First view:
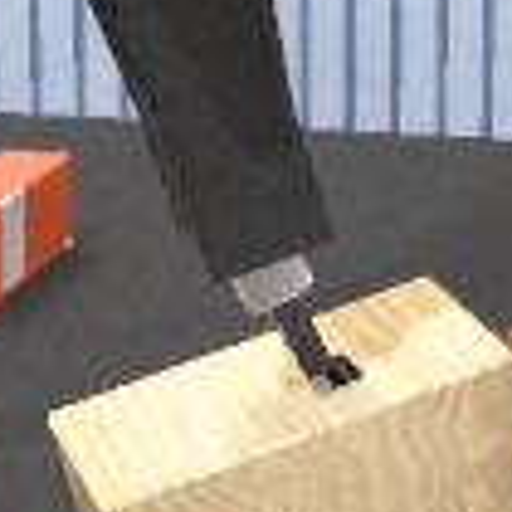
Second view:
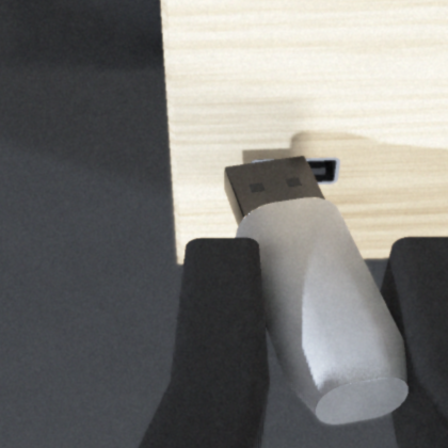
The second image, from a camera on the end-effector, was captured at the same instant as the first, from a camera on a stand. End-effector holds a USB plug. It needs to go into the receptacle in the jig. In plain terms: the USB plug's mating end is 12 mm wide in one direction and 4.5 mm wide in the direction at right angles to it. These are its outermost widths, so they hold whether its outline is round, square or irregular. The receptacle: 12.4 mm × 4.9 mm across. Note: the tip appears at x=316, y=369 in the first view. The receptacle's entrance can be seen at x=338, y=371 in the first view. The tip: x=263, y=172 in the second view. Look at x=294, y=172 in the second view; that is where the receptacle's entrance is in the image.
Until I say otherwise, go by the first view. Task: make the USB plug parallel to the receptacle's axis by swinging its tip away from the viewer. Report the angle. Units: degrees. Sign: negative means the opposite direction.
10
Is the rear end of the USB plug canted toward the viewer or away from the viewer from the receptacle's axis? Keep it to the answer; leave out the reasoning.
Away
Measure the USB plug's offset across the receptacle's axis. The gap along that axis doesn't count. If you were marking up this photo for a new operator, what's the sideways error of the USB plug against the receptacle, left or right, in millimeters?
Left, 3.1 mm
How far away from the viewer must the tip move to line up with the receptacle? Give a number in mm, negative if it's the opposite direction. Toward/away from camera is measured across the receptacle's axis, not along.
5.5
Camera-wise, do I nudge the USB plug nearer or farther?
farther
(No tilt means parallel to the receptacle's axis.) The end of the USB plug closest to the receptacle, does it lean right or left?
It leans right.
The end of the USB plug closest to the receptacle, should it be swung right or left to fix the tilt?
It should be swung left.
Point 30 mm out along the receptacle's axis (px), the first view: x=282, y=186
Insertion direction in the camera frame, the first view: [0.26, 0.91, 0.33]
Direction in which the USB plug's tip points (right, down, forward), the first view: [0.43, 0.89, 0.17]
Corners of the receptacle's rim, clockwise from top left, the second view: x=253, y=162, x=336, y=159, x=334, y=181, x=252, y=184
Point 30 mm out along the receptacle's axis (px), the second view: x=313, y=340
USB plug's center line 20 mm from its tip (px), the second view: x=304, y=266
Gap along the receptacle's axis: 3.4 mm
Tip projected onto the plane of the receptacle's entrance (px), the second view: x=262, y=155
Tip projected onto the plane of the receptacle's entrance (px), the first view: x=322, y=389
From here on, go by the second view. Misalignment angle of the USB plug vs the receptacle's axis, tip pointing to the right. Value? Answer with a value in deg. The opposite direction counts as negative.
-12
